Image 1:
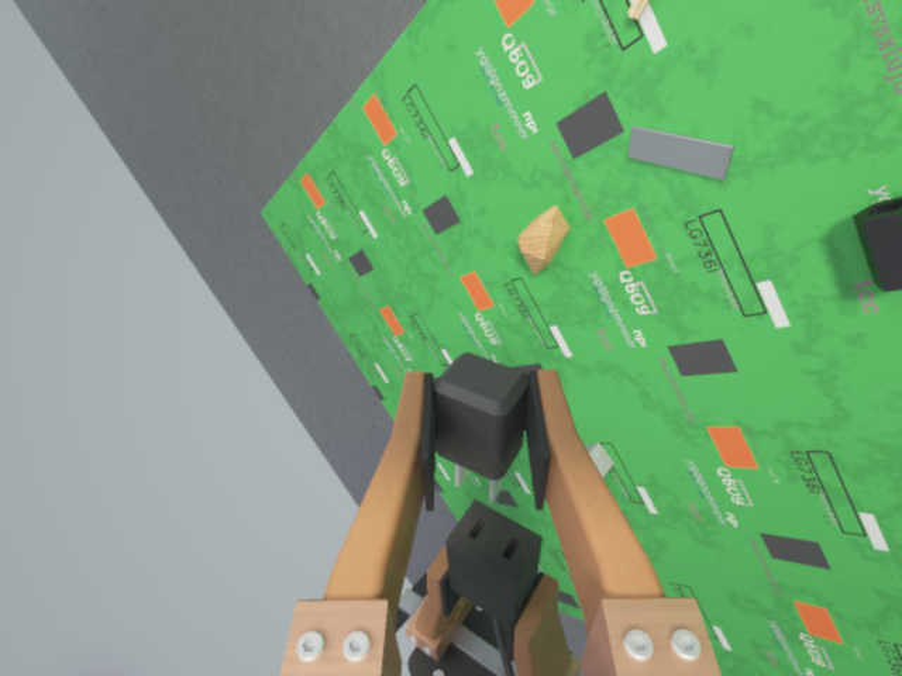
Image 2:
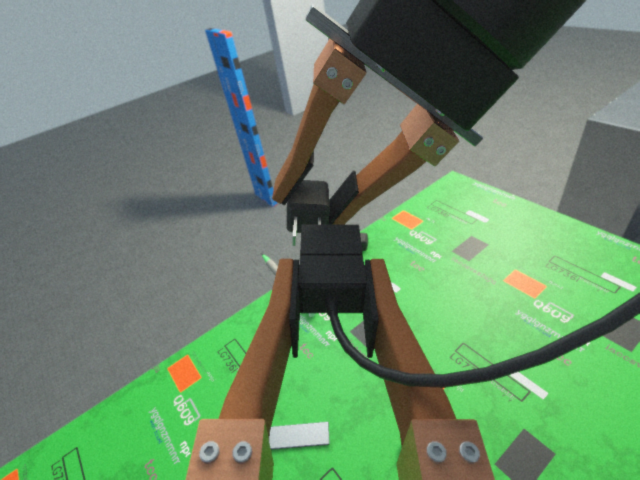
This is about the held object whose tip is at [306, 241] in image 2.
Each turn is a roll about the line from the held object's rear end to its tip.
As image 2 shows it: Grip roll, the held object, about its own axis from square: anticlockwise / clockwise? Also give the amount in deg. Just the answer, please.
30 deg anticlockwise
